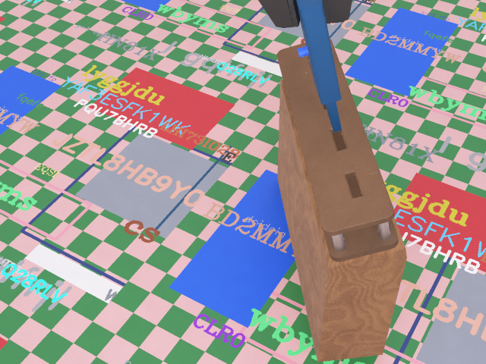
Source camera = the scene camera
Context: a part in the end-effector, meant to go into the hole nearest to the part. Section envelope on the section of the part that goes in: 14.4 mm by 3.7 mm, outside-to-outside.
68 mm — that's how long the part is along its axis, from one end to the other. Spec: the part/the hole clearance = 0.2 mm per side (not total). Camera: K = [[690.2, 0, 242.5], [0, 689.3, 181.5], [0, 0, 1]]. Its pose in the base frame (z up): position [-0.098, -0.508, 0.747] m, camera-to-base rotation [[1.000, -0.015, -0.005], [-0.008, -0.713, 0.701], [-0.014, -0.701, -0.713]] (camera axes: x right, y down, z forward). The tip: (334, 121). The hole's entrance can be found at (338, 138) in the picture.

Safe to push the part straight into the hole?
Yes. It's lined up and straight, so slide it straight in.

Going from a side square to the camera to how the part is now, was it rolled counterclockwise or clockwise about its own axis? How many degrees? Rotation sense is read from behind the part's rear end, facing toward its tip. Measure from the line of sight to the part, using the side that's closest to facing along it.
counterclockwise, 4.0°

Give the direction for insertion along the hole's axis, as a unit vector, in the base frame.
[0.24, 0.03, -0.97]

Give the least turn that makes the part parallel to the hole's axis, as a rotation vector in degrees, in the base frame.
[0, 0, 0]

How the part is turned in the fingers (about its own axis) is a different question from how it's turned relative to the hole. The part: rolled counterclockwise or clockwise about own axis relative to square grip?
counterclockwise
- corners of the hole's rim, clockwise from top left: (330, 129), (339, 126), (346, 147), (337, 150)
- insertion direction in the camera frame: [0.25, 0.66, 0.71]
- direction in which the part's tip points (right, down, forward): [0.25, 0.66, 0.71]
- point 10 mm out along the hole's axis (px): (335, 122)
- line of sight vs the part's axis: 47.4°
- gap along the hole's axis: 10.8 mm
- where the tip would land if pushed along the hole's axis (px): (338, 138)
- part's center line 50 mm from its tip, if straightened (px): (315, 32)
